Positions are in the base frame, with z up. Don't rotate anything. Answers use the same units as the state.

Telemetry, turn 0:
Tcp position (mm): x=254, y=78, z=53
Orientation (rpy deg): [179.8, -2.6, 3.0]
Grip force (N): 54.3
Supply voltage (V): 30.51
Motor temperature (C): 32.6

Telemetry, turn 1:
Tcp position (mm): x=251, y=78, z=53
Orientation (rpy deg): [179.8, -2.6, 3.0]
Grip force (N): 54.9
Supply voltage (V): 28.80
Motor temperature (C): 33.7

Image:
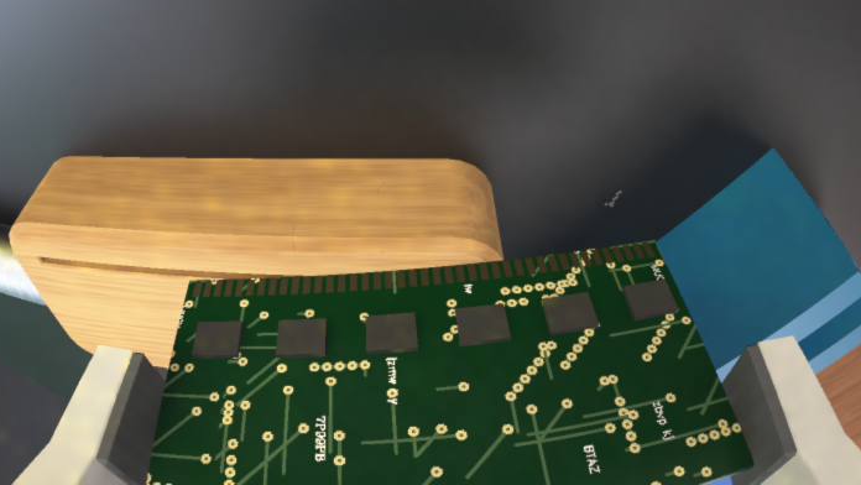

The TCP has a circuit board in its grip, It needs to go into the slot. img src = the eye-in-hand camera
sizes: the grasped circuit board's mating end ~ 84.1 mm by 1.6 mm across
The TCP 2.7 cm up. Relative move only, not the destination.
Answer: x=0, y=0, z=27

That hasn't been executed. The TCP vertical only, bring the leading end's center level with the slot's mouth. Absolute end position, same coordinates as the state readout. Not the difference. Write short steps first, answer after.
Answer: Now at x=251, y=78, z=53
Move by x=0, y=0, z=-4
x: 251 + 0 = 251
y: 78 + 0 = 78
z: 53 - 4 = 49
=> x=251, y=78, z=49
